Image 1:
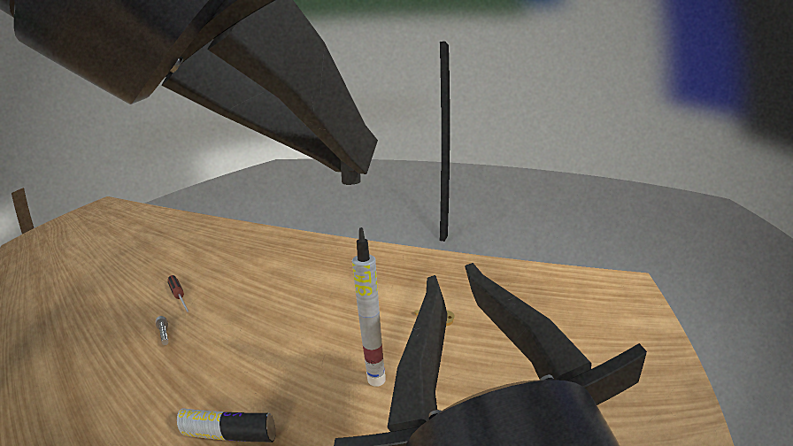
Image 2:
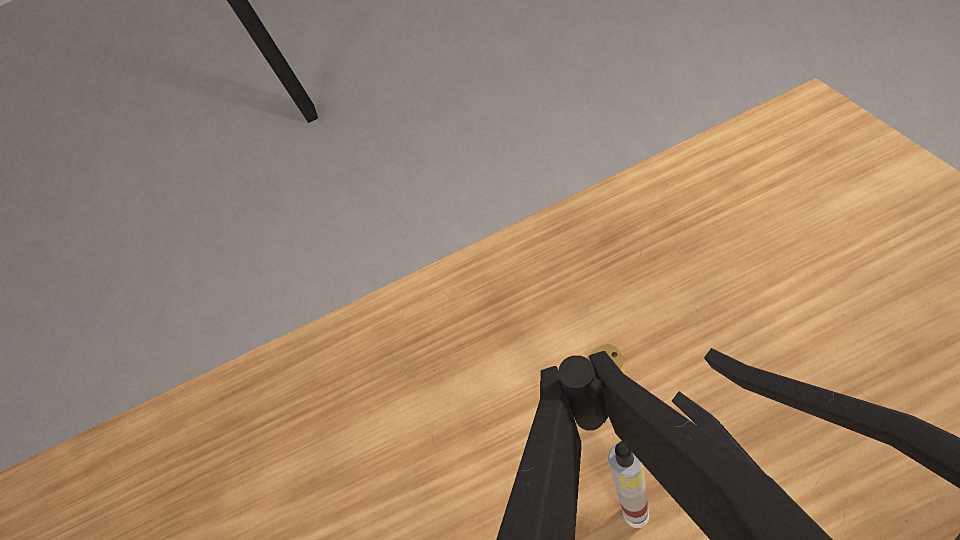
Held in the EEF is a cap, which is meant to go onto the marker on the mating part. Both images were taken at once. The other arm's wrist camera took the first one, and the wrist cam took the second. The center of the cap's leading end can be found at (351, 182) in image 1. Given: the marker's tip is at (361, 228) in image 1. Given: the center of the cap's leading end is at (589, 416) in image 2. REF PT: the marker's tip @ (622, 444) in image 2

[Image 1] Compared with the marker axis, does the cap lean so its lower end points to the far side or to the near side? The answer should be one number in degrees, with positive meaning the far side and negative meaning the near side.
0.0
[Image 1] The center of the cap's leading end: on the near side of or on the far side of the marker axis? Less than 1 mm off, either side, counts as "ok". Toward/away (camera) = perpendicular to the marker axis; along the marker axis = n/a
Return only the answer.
far side
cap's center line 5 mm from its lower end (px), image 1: (350, 173)
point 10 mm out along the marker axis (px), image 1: (359, 211)
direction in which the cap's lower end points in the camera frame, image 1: [0.02, 0.93, 0.36]
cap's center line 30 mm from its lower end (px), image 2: (579, 381)
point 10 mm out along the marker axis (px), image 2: (620, 435)
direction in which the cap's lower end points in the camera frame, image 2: [0.27, 0.56, 0.78]
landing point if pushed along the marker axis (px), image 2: (596, 438)
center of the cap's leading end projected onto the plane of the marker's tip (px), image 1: (354, 222)
